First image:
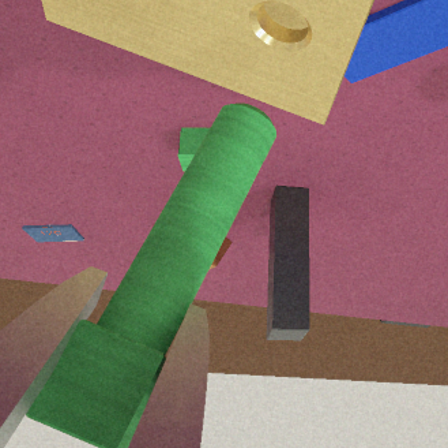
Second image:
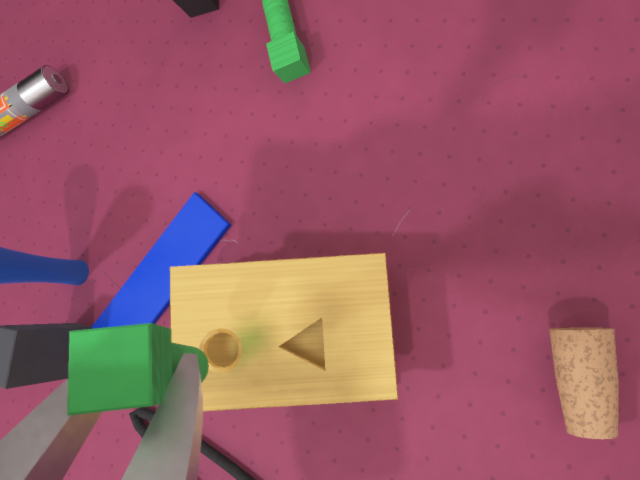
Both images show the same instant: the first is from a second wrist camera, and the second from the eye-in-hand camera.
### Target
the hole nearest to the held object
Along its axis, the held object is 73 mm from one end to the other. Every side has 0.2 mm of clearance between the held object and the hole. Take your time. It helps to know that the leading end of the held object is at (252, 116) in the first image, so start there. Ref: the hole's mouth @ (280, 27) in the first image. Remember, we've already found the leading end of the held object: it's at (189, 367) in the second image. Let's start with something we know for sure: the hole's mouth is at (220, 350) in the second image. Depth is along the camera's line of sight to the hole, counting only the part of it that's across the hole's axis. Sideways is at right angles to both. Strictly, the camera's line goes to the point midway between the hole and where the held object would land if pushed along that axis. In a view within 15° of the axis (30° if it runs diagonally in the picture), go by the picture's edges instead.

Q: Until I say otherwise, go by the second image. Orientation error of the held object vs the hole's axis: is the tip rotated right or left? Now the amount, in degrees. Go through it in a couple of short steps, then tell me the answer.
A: Tip at (189, 367)
50 mm back along its center line: (144, 367)
If it were straight, that would be at (129, 388)
The difference has a component of 13.5 px right
At about 4.03 px/mm, that's 13.5 / 4.03 = 3.3 mm
Its tail end leans asin(3.3 / 50) = 4° that way, so its tip points left
Final answer: Left, 4 degrees
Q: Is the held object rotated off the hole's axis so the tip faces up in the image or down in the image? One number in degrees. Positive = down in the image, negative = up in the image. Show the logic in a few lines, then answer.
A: Tip at (189, 367)
50 mm back along its center line: (144, 367)
If it were straight, that would be at (129, 388)
The difference has a component of 20.4 px up in the image
At about 4.21 px/mm, that's 20.4 / 4.21 = 4.8 mm
Its tail end leans asin(4.8 / 50) = 6° that way, so its tip points down in the image
Final answer: 6
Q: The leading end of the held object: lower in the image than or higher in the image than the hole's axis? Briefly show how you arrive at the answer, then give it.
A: Tip at (189, 367), hole at (220, 350)
Gap along the axis ≈ 32.8 mm
Pushed straight in, it lands at (212, 359)
Its miss has a component of 9.1 px down in the image
Scale that way ≈ 2.46 px/mm
Offset = 9.1 / 2.46 = 3.7 mm
Final answer: Lower
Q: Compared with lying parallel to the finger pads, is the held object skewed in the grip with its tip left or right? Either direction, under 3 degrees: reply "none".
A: Left
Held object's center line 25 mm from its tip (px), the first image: (203, 207)
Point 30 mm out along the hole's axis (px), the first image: (241, 110)
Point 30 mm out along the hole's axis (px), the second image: (201, 356)
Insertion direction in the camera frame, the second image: [0.02, 0.16, 0.99]
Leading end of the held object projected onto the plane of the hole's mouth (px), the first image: (295, 23)
